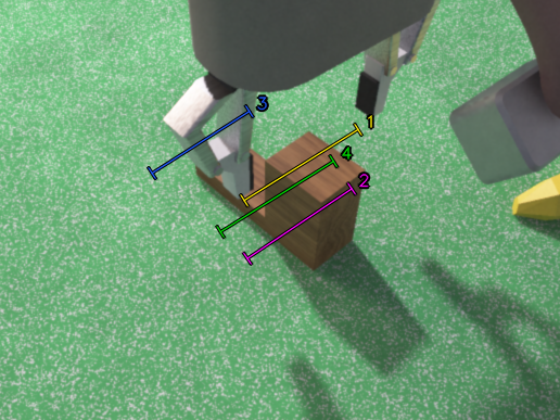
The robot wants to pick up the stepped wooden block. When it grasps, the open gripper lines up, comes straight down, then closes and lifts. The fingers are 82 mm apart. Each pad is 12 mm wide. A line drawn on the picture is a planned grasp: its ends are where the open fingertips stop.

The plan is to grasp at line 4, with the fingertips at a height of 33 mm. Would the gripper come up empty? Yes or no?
No
